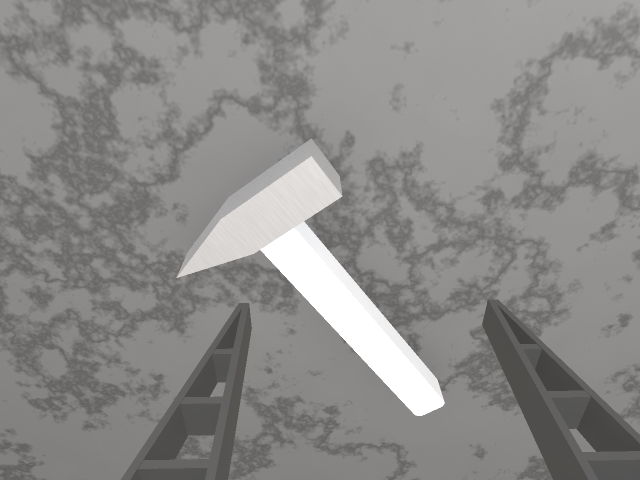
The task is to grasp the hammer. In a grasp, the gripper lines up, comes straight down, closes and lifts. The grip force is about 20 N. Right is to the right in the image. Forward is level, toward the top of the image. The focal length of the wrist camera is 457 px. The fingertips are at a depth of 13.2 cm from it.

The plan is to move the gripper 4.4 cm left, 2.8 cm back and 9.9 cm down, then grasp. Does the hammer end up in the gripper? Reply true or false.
true

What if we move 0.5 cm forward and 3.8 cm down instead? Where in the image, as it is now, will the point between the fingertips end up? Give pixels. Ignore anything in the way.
(357, 234)

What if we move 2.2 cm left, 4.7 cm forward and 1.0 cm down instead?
(286, 144)

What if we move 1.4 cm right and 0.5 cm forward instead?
(417, 299)

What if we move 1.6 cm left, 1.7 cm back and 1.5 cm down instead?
(313, 323)
